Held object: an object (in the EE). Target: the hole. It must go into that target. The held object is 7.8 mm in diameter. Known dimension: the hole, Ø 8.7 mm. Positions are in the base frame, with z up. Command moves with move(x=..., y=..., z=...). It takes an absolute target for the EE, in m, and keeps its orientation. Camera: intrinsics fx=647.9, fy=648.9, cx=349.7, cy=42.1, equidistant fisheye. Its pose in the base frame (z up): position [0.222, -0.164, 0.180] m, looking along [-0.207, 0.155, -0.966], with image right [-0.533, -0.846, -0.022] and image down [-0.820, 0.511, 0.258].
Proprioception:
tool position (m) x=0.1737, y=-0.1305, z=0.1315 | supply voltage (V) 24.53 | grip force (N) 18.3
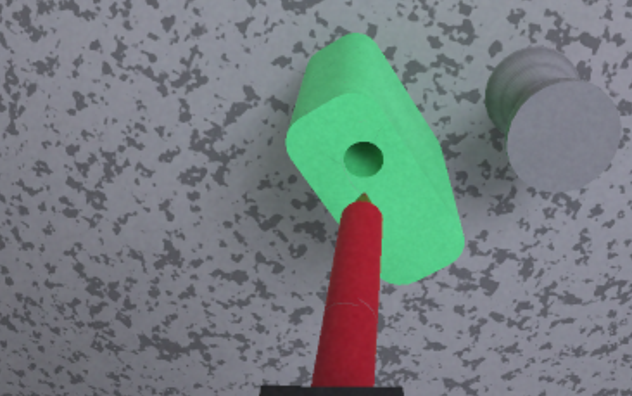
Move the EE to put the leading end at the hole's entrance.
move(x=0.1748, y=-0.1309, z=0.1178)

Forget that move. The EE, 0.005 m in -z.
move(x=0.1737, y=-0.1305, z=0.1265)
